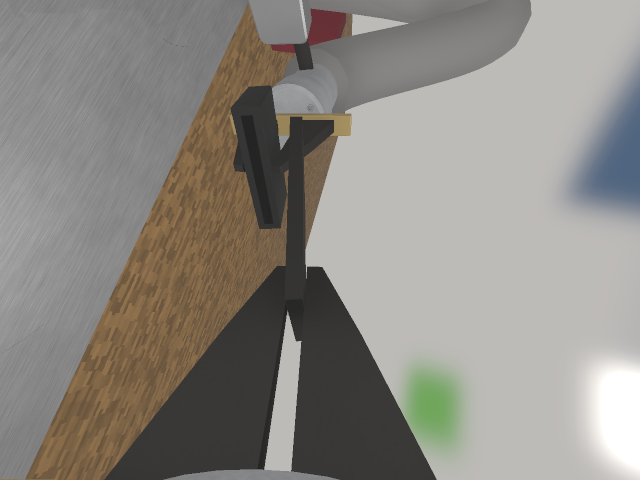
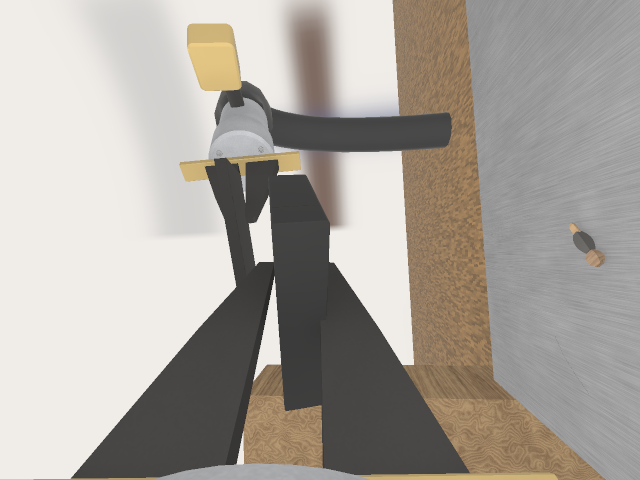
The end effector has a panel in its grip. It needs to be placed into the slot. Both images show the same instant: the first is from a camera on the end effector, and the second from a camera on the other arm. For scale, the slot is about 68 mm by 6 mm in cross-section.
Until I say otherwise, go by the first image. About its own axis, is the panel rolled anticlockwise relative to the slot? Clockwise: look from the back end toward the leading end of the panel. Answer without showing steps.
No
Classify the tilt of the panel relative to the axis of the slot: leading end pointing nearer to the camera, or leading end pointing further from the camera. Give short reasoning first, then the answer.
If it were straight, the panel would be seen about 27° from end-on
It's seen about 47° from end-on
Its back end leans 47 - 27 = 20° further from the camera, so its leading end points nearer to the camera
So: Nearer
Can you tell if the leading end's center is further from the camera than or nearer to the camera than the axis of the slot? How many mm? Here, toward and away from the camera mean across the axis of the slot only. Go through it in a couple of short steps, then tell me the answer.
The first image: leading end at (299, 172), slot at (259, 177)
The second image: leading end at (233, 234), slot at (290, 260)
Let g be the gap along the axis, d the offset away from the first image's camera, and s the offset to the right in the first image
s ≈ 20.1 mm
In the first image it looks -9.8 mm out along the axis: 0.5 g + 0.86 d - 0.1 s = -9.8
In the second image it looks 16.1 mm out along the axis: 0.54 g - 0.81 d - 0.22 s = 16.1
Solving: g = 13.0 mm, d = -16.6 mm
So: Nearer, 16.6 mm
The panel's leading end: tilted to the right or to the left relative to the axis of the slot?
Left
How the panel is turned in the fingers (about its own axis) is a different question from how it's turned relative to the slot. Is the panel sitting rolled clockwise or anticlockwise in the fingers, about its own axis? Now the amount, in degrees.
0°
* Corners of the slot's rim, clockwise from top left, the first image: (240, 115), (252, 115), (273, 223), (264, 224)
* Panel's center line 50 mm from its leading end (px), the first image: (298, 259)
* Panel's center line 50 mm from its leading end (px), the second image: (241, 225)
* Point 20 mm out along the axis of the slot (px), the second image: (287, 239)
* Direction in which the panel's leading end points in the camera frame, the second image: [0.19, 0.13, -0.97]
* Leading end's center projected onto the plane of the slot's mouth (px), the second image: (230, 248)
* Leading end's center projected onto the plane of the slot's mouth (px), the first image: (300, 161)
